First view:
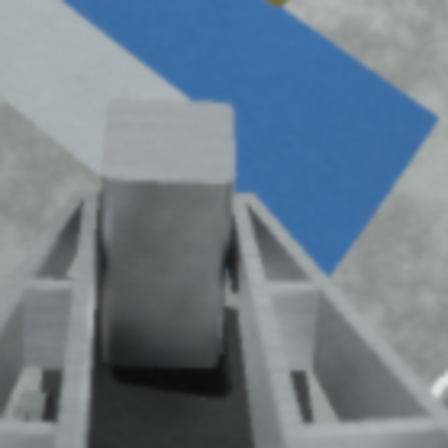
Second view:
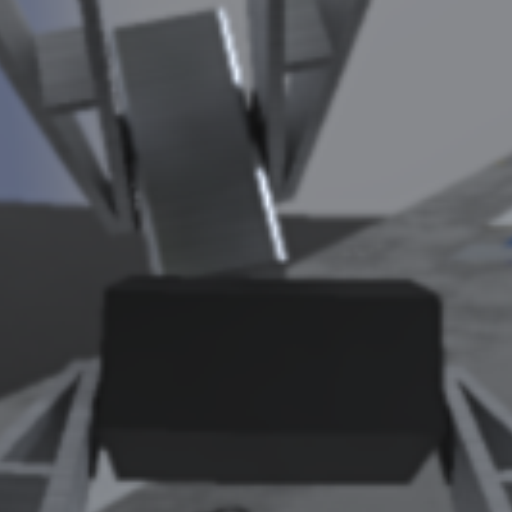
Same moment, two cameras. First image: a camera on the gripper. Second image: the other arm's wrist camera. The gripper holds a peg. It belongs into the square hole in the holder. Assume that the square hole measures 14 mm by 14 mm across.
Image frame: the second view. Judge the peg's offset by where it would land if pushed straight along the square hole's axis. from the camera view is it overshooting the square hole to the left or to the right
to the left

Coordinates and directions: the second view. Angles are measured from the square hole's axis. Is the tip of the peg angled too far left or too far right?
Too far right

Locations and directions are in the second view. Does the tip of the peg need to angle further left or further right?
Further left
